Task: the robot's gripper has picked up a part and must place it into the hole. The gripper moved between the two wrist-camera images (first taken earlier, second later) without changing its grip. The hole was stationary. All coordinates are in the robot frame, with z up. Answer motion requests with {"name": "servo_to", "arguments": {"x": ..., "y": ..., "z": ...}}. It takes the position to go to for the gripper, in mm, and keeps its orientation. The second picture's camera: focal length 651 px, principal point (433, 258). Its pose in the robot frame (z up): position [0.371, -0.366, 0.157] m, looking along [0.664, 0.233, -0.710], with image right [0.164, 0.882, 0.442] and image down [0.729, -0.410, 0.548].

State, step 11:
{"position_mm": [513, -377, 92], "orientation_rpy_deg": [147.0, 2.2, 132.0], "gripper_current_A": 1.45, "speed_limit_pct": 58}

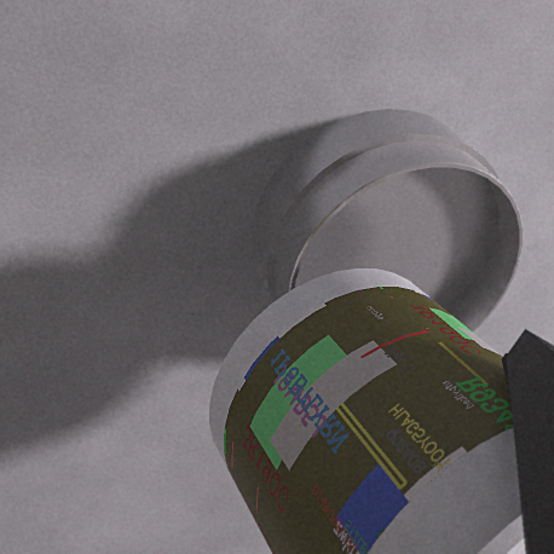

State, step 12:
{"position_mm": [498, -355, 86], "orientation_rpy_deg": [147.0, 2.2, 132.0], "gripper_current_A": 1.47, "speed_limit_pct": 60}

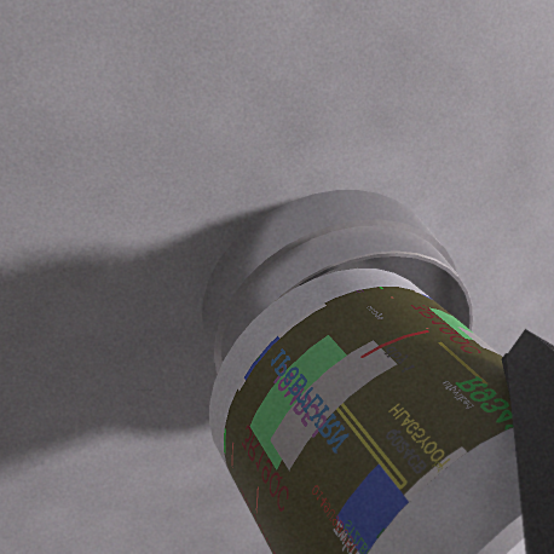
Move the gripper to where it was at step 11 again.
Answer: {"name": "servo_to", "arguments": {"x": 513, "y": -377, "z": 92}}

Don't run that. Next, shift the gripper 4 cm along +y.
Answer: {"name": "servo_to", "arguments": {"x": 498, "y": -315, "z": 86}}

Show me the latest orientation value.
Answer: [147.0, 2.2, 132.0]
